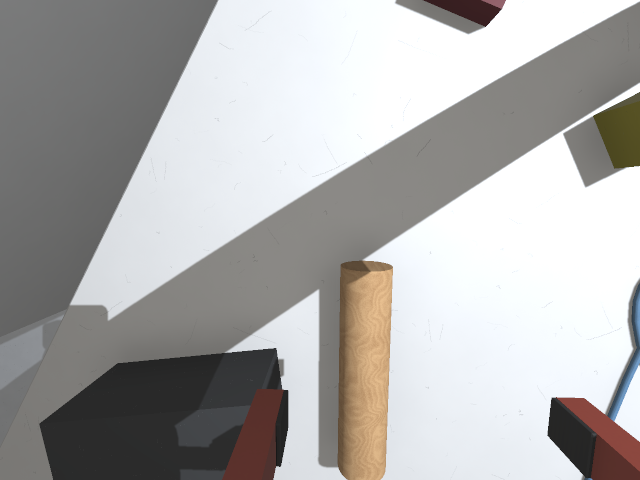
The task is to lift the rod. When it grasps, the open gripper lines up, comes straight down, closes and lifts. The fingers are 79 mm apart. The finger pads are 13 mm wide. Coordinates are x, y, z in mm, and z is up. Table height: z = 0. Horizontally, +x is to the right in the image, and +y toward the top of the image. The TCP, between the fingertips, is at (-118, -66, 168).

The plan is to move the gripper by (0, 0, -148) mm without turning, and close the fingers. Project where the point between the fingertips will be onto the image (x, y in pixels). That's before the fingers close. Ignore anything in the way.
(365, 284)

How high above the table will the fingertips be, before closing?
20 mm

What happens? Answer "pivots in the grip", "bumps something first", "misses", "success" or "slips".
success
